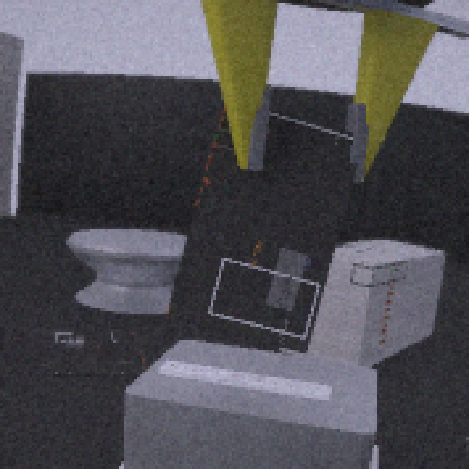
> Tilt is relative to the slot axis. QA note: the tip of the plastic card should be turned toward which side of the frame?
Right
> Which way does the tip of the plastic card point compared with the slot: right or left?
Left
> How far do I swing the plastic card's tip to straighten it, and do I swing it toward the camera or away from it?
12°, away from the camera
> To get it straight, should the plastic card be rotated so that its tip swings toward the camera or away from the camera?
Away from the camera
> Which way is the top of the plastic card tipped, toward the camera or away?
away
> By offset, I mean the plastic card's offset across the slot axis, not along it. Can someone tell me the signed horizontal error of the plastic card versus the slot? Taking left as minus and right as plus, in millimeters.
-5 mm
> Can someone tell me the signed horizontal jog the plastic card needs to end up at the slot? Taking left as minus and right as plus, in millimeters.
+5 mm
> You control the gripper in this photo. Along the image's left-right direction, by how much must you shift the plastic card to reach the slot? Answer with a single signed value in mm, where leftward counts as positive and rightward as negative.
-5 mm
